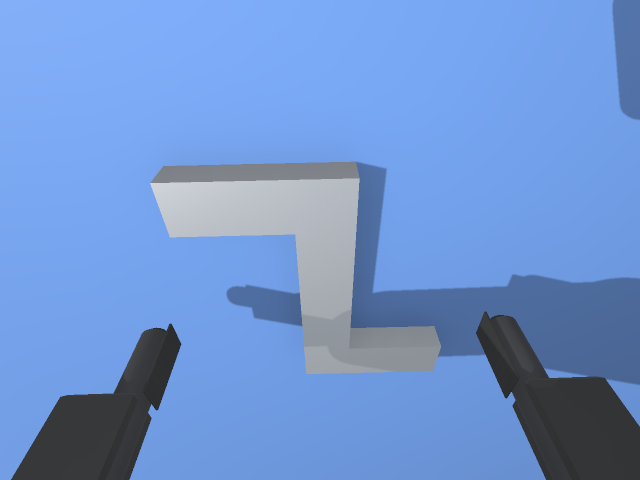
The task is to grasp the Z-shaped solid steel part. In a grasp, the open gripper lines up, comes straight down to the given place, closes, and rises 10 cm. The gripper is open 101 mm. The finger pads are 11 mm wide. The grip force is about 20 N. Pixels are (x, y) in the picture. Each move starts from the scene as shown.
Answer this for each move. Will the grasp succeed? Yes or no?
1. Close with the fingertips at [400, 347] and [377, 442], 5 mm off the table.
No
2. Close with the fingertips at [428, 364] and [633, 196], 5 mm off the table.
No
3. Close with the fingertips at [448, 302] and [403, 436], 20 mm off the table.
No
